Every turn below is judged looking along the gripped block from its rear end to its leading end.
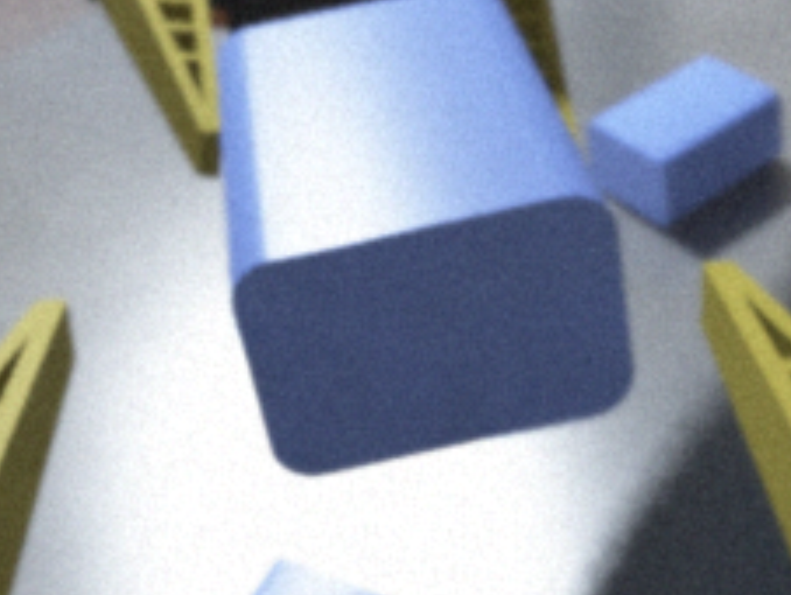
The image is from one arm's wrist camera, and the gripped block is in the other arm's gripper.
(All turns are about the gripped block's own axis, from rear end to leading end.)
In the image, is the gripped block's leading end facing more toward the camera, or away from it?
toward
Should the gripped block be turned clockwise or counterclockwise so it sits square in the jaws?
counterclockwise
